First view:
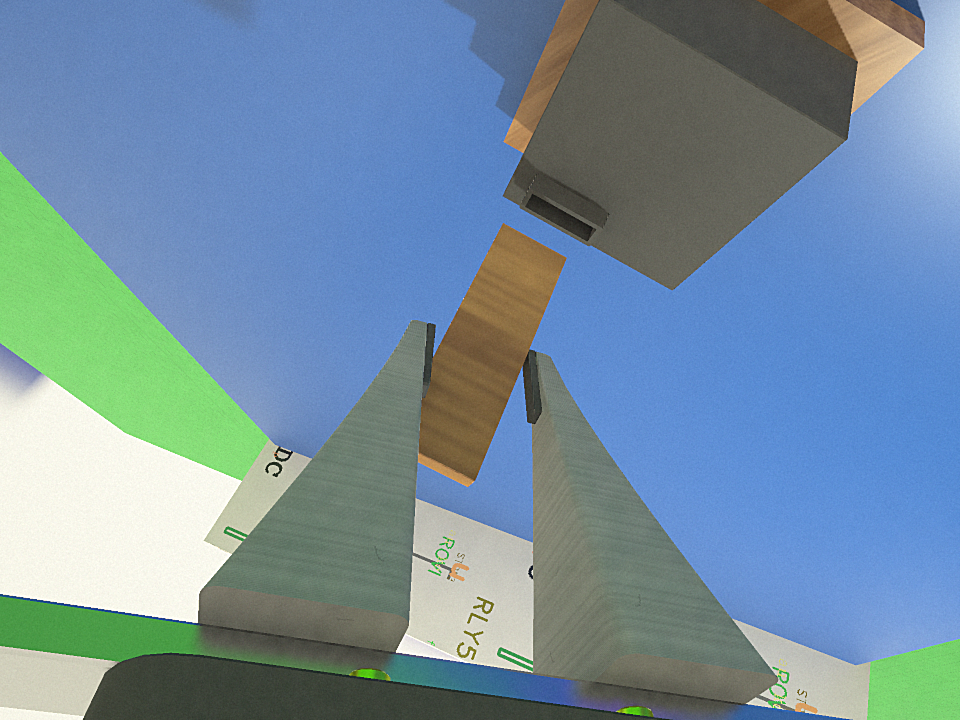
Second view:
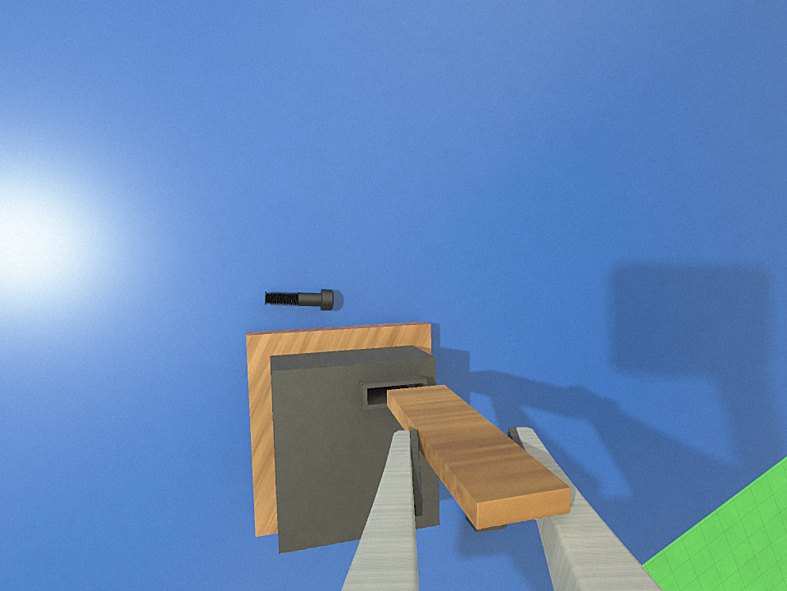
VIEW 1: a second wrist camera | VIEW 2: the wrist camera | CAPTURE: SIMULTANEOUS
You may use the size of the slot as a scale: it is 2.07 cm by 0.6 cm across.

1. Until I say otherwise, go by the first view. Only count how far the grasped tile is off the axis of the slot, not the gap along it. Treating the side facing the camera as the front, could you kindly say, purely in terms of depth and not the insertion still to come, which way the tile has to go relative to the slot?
Toward the front
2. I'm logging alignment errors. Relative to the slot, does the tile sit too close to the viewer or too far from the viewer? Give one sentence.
It sits too far from the viewer.
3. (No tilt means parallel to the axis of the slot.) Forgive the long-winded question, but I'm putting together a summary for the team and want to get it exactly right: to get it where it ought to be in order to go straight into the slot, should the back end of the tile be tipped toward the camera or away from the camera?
Away
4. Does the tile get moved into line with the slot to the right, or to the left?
right
